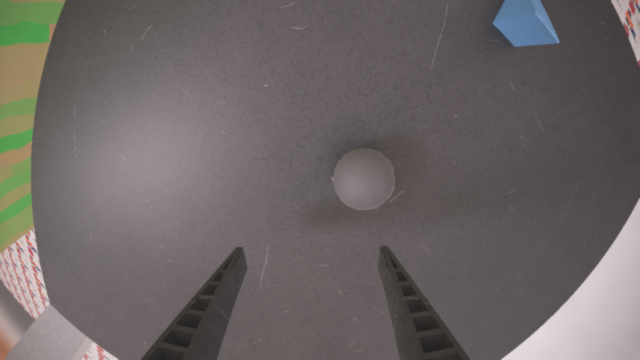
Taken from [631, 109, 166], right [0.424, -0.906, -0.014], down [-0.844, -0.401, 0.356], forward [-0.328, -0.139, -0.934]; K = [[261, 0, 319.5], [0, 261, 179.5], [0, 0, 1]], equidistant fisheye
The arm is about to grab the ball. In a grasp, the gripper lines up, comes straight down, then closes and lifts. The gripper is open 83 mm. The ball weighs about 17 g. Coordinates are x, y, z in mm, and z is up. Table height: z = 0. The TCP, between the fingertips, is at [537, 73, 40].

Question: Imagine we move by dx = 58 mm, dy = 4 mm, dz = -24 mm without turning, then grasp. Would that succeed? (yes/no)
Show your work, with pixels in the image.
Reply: Open fingertips: [278, 163] and [412, 160]
Their height above the table: 16 mm
Way in: clear.
The fingers overlap it by 22 mm from their tips.
Width at the pads: 36 mm
Once gripped, the pads press on it about 10° from head-on.
Weight: about 17 g
Center of mass: [364, 179], 11 mm horizontally from the middle of where it's gripped
The pads can hold that.
Answer: yes
